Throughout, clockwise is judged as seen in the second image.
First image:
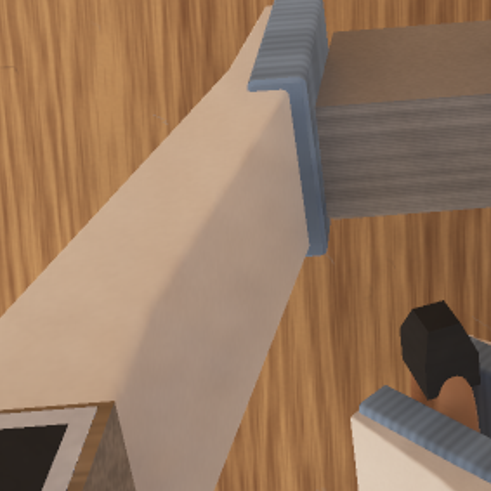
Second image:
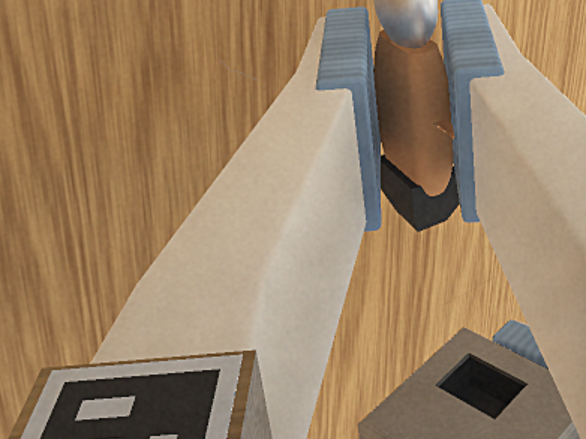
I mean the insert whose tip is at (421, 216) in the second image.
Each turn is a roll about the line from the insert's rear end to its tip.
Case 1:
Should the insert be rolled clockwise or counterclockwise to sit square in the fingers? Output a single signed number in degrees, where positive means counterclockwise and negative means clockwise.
-28

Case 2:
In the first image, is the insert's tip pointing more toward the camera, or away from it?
Toward
